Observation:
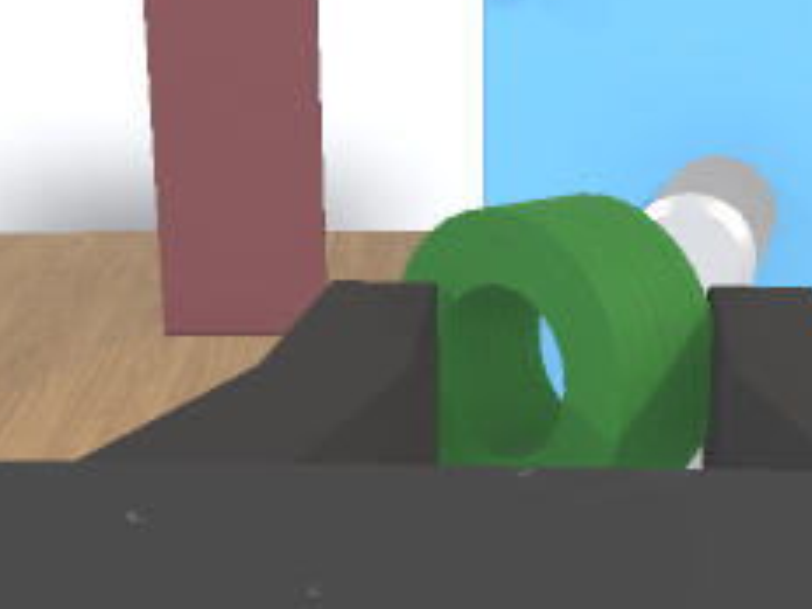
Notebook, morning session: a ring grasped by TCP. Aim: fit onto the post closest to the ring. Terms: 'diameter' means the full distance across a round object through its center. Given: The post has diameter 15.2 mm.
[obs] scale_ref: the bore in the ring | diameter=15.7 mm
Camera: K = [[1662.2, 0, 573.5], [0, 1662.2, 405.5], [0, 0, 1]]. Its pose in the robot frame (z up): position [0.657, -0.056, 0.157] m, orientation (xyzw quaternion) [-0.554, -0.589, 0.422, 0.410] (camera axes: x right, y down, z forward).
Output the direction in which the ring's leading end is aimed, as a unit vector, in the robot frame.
[-0.76, 0.64, -0.03]
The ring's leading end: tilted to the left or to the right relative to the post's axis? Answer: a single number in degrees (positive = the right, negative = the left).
31
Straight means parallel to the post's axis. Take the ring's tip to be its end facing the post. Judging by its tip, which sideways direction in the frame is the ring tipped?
Right
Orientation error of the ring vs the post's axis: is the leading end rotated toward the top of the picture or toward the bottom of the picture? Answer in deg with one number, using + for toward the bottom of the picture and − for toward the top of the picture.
2
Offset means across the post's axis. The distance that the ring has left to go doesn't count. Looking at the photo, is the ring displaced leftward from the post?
Yes
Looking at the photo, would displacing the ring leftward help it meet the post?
No
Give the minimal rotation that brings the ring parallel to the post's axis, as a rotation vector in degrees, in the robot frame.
[0, 2, 31]
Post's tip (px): x=688, y=261
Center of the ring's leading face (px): x=599, y=347
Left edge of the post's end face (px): x=636, y=259
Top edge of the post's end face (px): x=689, y=209
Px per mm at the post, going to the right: 8.7
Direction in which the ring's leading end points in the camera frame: [0.68, -0.19, 0.71]
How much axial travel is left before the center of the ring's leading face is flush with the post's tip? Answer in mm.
Hard to tell when looking along the axis: roughly 33 to 53 mm. A side view would settle it.
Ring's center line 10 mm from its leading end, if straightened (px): x=578, y=377
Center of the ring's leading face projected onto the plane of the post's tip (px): x=660, y=259
